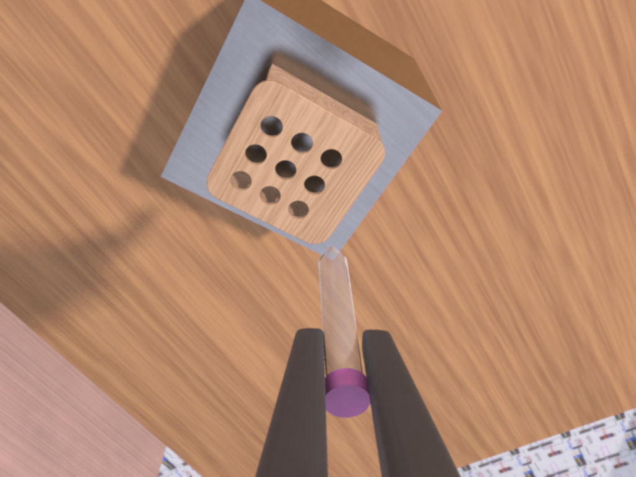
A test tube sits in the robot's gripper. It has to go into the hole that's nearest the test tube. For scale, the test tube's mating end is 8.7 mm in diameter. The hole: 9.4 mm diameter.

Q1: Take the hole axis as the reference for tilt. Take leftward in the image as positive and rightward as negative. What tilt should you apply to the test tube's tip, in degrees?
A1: -2°
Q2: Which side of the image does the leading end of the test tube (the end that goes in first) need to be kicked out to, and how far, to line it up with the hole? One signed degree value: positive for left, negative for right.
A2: -2°
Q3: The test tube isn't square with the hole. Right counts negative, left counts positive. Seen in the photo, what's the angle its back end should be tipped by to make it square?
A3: 2°
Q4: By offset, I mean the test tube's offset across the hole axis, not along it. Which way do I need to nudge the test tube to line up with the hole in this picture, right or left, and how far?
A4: Right, 1 mm
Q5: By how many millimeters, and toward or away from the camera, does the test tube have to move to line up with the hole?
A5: 2 mm away from the camera.
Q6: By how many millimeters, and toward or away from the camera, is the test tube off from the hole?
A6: 2 mm toward the camera.
